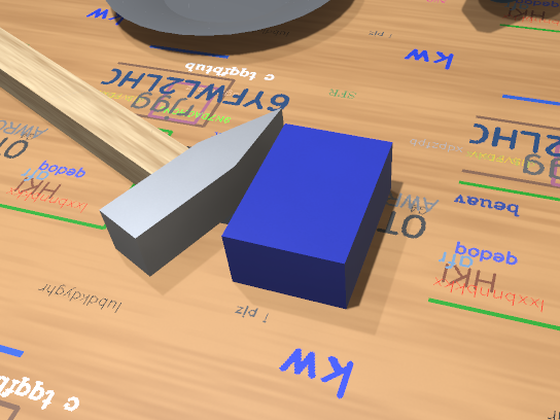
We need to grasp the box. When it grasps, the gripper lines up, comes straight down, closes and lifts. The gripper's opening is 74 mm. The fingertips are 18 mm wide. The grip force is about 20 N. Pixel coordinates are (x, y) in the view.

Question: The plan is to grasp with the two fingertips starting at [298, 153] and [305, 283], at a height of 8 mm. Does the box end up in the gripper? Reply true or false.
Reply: false
